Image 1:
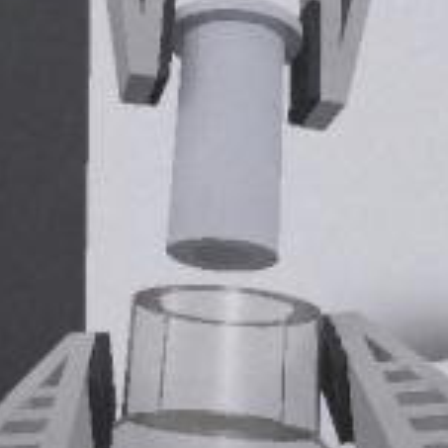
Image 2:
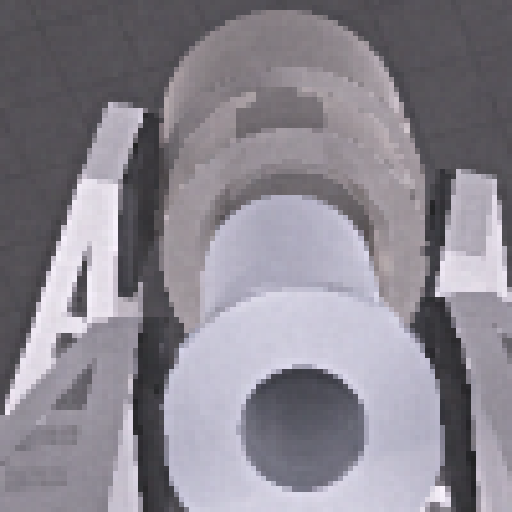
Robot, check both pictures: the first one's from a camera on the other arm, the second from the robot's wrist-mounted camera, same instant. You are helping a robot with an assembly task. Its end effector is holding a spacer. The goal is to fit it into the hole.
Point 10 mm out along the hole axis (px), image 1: (230, 228)
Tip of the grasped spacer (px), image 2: (287, 277)
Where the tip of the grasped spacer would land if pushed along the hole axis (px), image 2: (285, 250)
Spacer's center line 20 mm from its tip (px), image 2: (296, 362)
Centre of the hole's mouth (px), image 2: (294, 257)
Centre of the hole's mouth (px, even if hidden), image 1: (226, 307)
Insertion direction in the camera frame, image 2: [0.02, -0.11, 0.99]
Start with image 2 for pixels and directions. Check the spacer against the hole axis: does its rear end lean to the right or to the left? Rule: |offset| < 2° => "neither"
neither
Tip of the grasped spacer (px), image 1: (222, 255)
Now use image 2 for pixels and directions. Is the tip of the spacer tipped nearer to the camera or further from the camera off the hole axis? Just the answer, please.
Further
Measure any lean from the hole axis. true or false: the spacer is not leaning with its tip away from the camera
false
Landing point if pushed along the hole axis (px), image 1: (219, 307)
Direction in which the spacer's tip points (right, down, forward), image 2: [0.02, -0.06, 1.00]
